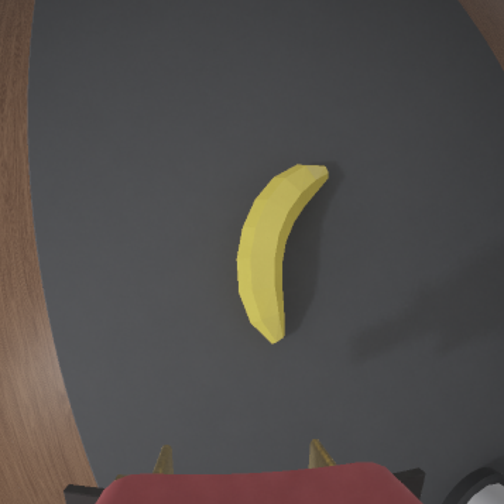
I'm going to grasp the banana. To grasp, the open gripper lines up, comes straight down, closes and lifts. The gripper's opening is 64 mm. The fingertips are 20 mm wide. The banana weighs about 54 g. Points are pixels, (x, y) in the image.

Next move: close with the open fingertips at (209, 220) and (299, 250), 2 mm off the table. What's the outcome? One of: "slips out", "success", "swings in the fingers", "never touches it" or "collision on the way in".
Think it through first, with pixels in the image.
Way in: clear.
The fingers overlap it by 23 mm from their tips.
Width at the pads: 30 mm
Once gripped, the pads press on it head-on.
Weight: about 54 g
Center of mass: (274, 238), 7 mm horizontally from the middle of where it's gripped
The pads can hold that.
Answer: success
